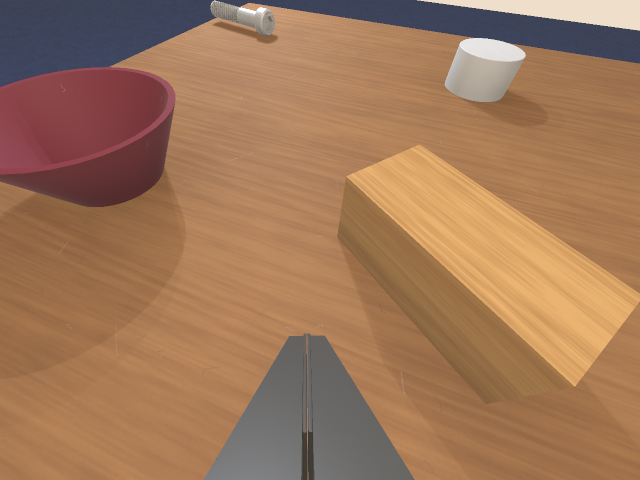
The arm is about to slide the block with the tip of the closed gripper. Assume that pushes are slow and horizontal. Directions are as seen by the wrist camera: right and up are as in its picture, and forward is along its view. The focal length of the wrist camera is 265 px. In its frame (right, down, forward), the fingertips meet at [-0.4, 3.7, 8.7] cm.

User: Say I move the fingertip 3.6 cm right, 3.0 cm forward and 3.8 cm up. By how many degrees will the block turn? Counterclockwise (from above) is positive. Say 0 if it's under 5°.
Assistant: -17
